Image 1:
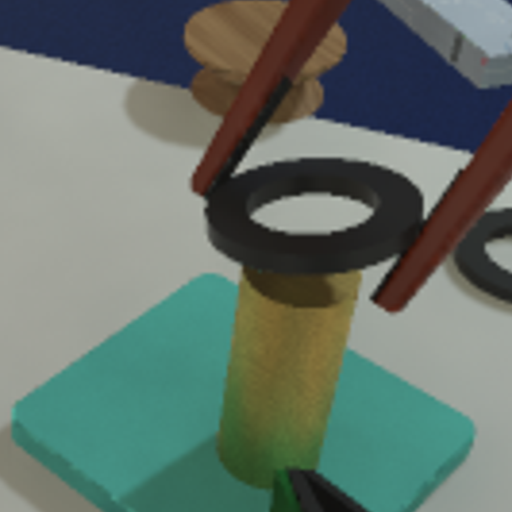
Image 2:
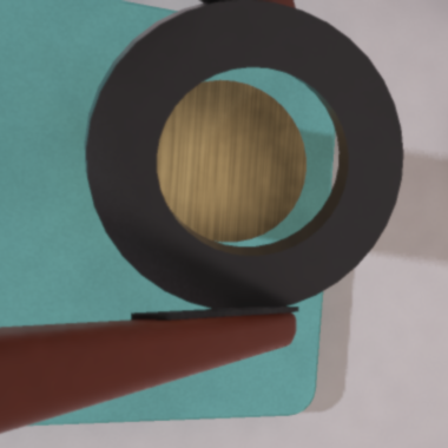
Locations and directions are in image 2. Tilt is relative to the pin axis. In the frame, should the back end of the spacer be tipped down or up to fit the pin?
up

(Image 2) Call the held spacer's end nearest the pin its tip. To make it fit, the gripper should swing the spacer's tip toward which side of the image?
Left

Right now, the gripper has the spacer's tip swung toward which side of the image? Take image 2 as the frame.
Right
